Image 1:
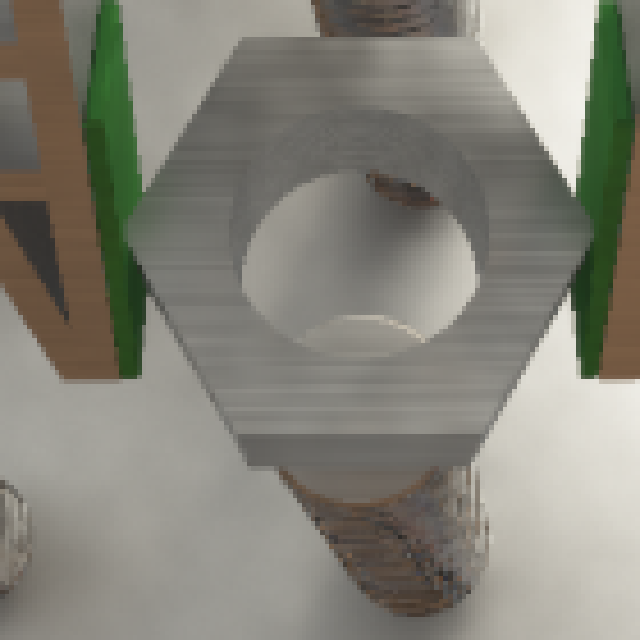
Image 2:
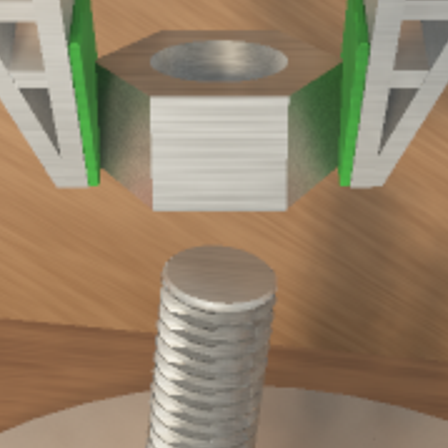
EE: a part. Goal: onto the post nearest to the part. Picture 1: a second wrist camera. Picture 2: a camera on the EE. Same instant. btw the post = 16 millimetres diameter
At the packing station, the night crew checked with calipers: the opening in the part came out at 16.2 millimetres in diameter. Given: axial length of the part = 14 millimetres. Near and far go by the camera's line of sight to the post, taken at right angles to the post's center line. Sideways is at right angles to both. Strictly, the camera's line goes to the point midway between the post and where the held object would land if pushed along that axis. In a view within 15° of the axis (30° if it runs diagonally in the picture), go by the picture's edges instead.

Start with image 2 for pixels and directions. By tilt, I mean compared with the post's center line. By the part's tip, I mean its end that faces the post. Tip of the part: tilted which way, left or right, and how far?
6° to the right
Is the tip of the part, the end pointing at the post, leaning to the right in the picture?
Yes
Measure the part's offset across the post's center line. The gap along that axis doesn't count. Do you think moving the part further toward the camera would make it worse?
Yes
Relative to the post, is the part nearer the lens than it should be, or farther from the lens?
Nearer
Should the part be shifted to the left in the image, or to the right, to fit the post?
It should be shifted to the right.
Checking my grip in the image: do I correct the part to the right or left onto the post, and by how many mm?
Right, 2 mm
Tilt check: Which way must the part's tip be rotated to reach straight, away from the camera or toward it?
The tip must be rotated 3° away from the camera.
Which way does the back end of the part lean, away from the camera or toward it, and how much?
Away from the camera, 3 degrees.
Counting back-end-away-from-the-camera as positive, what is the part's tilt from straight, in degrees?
3 degrees
